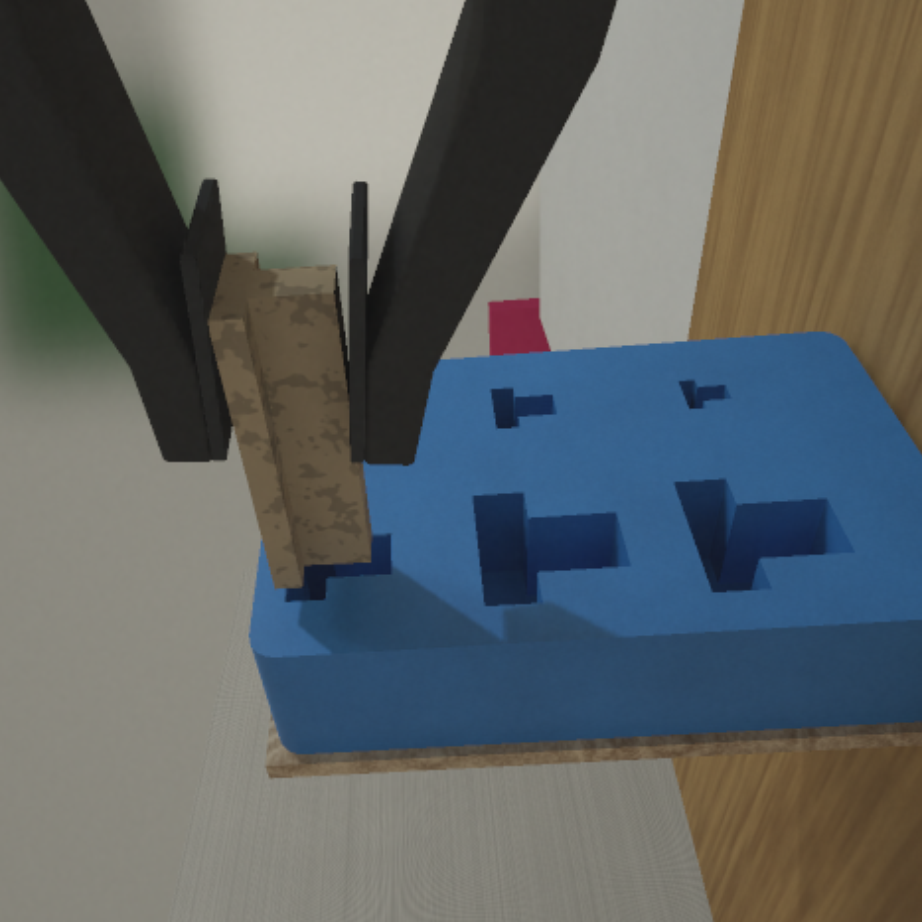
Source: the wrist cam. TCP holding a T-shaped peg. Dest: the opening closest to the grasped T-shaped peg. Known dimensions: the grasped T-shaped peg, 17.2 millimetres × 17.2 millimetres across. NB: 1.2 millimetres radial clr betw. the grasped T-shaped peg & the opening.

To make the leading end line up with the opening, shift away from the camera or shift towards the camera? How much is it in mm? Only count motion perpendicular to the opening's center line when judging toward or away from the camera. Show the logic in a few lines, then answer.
Leading end at (325, 549), opening at (340, 556)
Gap along the axis ≈ 6.3 mm
Pushed straight in, it lands at (329, 570)
Its miss has a component of 11.9 px towards the camera
Scale that way ≈ 4.02 px/mm
Offset = 11.9 / 4.02 = 3.0 mm
Answer: 3.0 mm away
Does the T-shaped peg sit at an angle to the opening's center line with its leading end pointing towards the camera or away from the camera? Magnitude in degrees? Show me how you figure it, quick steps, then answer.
If it were straight, the T-shaped peg would be seen about 42° from end-on
It's seen about 41° from end-on
Its back end leans 42 - 41 = 1° towards the camera, so its leading end points away from the camera
Answer: 1 degree away
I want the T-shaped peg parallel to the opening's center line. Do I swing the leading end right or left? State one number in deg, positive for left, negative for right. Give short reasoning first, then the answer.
Leading end at (325, 549)
50 mm back along its center line: (284, 332)
If it were straight, that would be at (281, 329)
The difference has a component of 2.3 px right
At about 6.7 px/mm, that's 2.3 / 6.7 = 0.3 mm
Its back end leans asin(0.3 / 50) = 0° that way
Answer: 0
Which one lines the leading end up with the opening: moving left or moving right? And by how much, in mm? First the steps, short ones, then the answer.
Leading end at (325, 549), opening at (340, 556)
Gap along the axis ≈ 6.3 mm
Pushed straight in, it lands at (329, 570)
Its miss has a component of 13.3 px left
Scale that way ≈ 5.25 px/mm
Offset = 13.3 / 5.25 = 2.5 mm
Answer: 2.5 mm right
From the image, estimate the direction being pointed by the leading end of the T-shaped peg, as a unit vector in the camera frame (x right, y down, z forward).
[0.08, 0.76, 0.65]
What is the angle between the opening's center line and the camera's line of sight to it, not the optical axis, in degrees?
41
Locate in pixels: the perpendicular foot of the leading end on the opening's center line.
(336, 534)
